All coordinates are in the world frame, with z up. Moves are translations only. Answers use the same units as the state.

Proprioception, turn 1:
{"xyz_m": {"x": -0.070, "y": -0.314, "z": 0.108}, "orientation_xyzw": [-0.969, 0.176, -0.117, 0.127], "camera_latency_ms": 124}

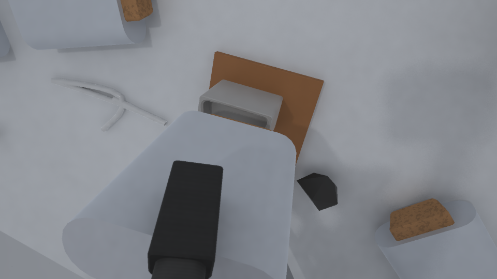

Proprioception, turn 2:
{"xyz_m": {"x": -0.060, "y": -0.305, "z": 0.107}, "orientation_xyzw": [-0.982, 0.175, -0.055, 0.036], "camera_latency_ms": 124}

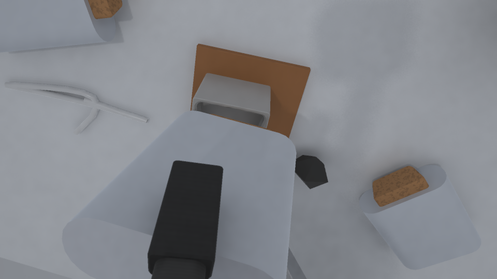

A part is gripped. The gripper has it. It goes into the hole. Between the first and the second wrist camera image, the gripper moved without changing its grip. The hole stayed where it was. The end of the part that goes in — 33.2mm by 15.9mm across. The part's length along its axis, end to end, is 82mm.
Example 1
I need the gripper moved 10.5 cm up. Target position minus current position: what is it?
{"x": 0.000, "y": 0.000, "z": 0.105}
